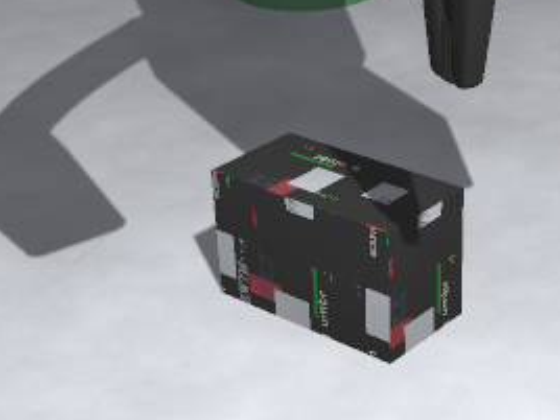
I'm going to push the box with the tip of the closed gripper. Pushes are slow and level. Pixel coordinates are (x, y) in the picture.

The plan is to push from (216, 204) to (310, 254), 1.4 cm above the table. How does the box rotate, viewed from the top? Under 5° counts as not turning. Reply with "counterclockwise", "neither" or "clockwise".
neither
